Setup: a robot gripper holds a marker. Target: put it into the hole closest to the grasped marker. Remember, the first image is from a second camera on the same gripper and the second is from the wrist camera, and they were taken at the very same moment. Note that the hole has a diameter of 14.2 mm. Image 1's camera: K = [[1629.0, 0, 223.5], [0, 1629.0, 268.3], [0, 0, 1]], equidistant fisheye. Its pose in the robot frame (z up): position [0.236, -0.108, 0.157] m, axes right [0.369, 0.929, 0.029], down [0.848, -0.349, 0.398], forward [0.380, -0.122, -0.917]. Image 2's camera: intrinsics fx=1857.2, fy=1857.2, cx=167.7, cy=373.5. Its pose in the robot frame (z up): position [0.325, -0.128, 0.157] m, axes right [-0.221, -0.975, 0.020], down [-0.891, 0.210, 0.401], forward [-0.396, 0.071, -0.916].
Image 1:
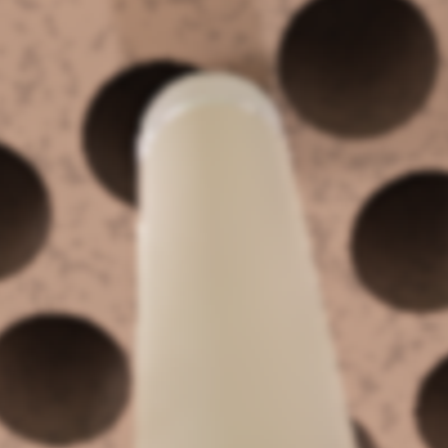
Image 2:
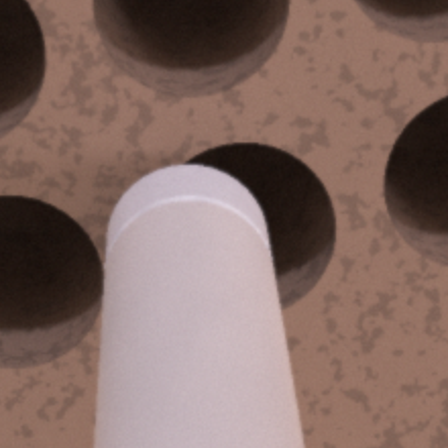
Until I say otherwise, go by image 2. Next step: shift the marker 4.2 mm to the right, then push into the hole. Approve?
Yes. It's already straight, so go ahead.
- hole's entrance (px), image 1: (162,137)
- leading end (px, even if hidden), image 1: (212,136)
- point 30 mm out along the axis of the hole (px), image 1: (159,278)
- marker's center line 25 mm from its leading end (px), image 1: (223,249)
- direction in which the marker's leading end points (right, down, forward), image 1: [-0.04, -0.39, 0.92]
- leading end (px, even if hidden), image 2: (186,237)
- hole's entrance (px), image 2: (242,232)
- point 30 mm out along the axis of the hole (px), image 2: (271,397)
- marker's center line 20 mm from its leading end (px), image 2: (192,341)
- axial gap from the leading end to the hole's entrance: 1.4 mm
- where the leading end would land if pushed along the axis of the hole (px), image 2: (186,230)
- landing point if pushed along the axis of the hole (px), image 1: (211,131)

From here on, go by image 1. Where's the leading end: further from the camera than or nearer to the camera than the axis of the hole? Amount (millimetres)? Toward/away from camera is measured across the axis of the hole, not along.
0.4 mm nearer
